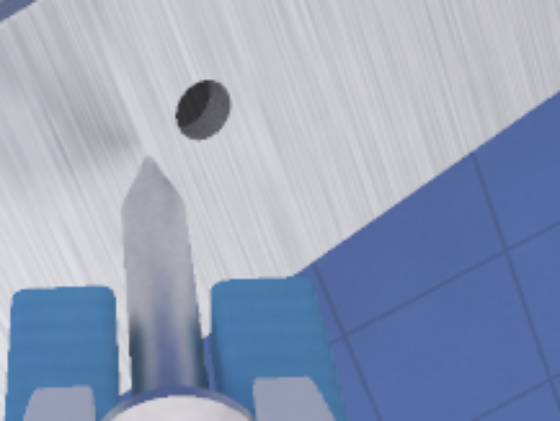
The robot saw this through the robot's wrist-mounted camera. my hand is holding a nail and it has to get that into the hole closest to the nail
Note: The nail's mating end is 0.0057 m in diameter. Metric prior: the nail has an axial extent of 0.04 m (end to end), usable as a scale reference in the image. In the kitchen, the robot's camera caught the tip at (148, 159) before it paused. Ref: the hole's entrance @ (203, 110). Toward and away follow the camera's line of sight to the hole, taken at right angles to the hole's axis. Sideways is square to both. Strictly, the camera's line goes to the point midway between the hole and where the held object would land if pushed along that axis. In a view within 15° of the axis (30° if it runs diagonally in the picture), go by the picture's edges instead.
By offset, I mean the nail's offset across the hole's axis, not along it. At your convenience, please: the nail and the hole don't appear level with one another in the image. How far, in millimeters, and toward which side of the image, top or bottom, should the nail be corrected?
Toward the top, 6.9 mm
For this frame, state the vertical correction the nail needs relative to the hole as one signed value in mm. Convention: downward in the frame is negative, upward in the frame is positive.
+6.9 mm
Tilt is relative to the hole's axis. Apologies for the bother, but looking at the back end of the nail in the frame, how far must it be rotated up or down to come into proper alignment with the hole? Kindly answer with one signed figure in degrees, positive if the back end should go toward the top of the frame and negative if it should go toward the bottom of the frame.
+23°
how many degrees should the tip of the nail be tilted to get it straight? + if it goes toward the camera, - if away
+15°
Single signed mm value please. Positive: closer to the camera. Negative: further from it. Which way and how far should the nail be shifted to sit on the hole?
-3.2
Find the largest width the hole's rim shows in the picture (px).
63 px
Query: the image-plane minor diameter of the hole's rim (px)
50 px
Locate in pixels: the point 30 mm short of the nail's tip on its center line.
(168, 371)
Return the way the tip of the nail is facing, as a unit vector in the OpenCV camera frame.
[-0.01, -0.42, 0.91]
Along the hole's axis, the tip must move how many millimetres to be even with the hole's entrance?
1.5 mm
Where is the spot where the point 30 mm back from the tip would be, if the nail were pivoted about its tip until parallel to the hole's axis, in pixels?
(336, 300)
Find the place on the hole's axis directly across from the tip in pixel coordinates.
(211, 115)
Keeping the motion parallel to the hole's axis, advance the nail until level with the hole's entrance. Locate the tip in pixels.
(140, 153)
